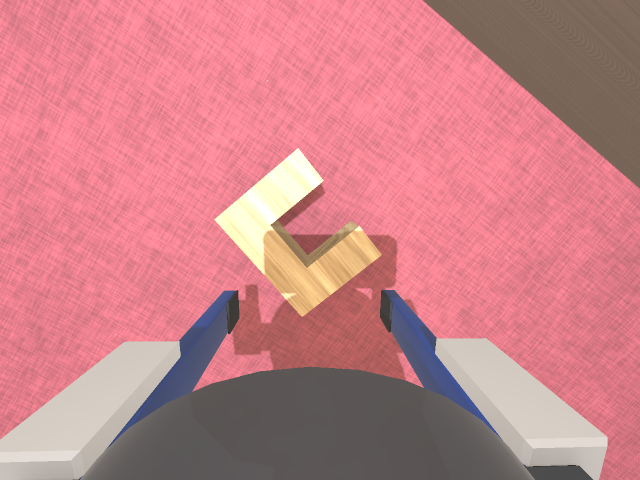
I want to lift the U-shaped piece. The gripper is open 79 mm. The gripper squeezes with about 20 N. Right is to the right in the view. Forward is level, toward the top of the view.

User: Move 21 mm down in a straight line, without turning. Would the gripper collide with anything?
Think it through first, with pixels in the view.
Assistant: Path of the gripper's tip: (310, 303) to (310, 289)
Height above the table: 39 mm to 18 mm
Nothing is in the way.
Answer: No.
